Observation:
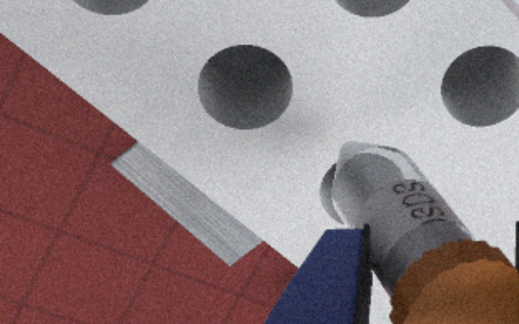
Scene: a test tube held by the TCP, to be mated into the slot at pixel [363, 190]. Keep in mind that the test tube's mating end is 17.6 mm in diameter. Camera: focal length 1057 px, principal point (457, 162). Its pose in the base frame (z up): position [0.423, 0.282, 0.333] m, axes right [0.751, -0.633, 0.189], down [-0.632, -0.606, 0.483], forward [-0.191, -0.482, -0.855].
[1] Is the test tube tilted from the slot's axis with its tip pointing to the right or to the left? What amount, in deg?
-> left, 12°

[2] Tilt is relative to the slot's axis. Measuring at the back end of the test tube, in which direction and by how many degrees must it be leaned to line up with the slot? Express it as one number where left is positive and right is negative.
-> +12°

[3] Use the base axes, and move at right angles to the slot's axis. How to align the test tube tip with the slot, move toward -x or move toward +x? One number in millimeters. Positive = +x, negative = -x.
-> -7

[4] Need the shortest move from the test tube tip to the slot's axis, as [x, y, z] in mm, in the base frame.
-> [-6.9, -12.7, 0.0]

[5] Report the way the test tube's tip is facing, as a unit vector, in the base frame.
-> [-0.16, 0.14, -0.98]

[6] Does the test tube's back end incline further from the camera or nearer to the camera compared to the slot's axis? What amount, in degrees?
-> further, 2°

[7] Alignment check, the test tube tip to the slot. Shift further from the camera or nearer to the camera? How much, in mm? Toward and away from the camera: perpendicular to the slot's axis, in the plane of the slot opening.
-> further, 14 mm

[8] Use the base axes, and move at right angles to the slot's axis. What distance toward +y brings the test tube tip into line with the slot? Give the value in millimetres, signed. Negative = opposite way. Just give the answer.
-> -13

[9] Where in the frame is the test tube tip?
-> (349, 150)

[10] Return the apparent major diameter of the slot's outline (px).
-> 87 px

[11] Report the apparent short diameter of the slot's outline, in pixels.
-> 74 px

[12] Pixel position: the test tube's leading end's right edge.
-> (359, 146)

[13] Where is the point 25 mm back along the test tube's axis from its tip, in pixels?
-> (392, 210)

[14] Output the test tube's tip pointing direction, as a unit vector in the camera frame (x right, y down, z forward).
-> [-0.40, -0.46, 0.80]

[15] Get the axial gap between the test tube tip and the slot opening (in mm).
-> 7 mm

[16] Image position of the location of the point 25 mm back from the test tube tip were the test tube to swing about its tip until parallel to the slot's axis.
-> (363, 214)

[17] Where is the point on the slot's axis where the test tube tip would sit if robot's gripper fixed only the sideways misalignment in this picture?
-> (367, 208)

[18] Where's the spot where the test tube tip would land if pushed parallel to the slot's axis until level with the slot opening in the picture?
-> (346, 134)
